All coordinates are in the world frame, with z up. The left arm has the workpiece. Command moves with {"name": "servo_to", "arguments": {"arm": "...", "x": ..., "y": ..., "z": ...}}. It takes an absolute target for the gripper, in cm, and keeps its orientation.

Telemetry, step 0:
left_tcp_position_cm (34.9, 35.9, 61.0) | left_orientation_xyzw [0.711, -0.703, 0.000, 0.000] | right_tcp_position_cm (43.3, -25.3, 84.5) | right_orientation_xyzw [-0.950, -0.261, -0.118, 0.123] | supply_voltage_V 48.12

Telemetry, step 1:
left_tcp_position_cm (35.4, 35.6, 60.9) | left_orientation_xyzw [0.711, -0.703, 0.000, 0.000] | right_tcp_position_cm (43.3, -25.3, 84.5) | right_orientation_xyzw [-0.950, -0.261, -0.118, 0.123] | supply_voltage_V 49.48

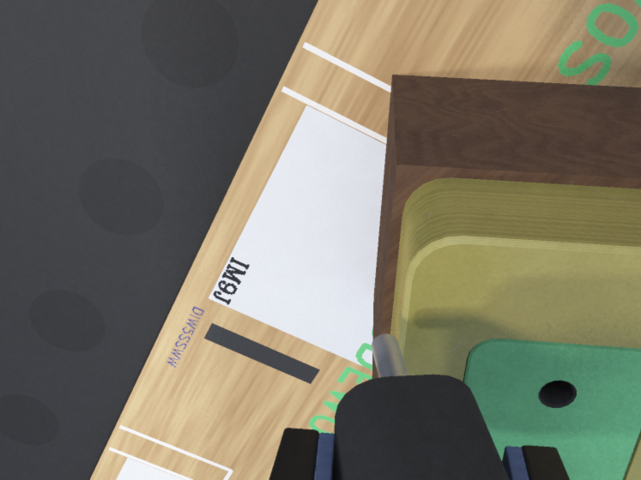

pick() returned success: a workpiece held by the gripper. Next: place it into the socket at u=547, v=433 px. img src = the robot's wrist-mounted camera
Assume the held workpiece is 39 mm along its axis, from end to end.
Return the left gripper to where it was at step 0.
{"name": "servo_to", "arguments": {"arm": "left", "x": 34.9, "y": 35.9, "z": 61.0}}
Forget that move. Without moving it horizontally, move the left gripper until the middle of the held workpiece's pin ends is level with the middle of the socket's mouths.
{"name": "servo_to", "arguments": {"arm": "left", "x": 35.4, "y": 35.6, "z": 60.3}}
